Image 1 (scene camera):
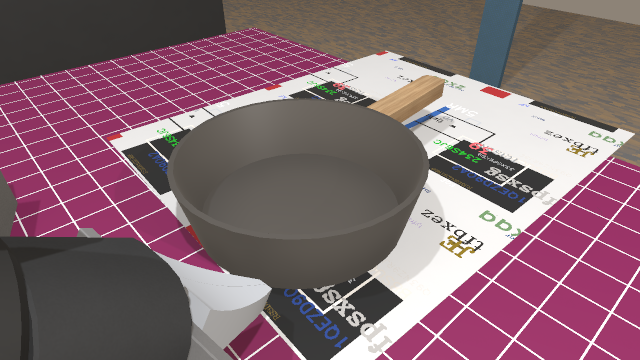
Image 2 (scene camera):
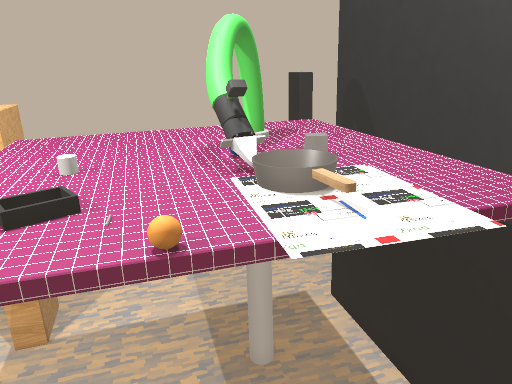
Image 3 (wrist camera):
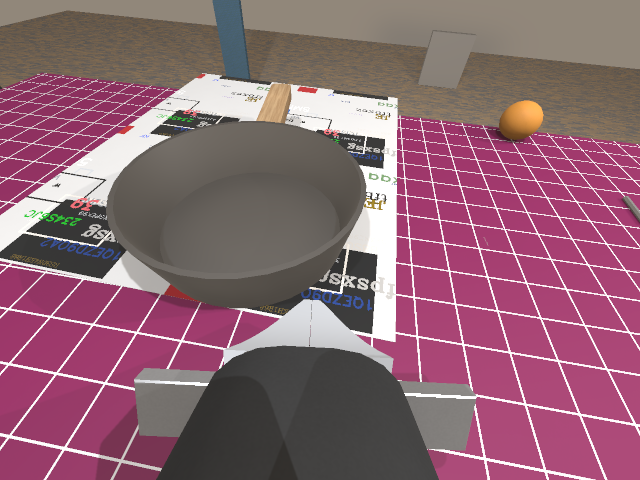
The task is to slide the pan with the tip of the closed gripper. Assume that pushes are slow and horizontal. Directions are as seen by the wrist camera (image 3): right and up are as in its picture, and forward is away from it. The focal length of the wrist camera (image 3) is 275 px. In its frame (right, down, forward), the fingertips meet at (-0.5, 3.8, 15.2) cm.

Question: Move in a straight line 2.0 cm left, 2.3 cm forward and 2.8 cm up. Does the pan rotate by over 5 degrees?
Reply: No.

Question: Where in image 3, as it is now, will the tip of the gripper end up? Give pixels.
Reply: (281, 256)

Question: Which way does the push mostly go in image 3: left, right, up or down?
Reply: up

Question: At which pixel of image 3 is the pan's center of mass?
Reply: (253, 206)

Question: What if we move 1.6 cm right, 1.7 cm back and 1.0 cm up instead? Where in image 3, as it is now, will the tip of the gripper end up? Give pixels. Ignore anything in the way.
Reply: (342, 296)
